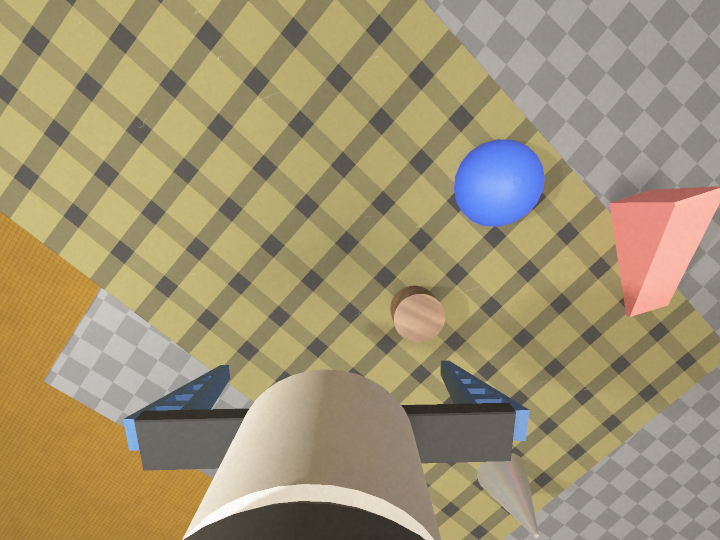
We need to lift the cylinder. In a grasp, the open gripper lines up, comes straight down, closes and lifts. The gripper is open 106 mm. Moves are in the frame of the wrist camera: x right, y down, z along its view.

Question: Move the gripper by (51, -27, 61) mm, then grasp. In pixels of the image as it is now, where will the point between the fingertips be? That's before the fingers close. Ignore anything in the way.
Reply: (415, 302)

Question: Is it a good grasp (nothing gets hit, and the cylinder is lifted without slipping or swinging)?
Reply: Yes
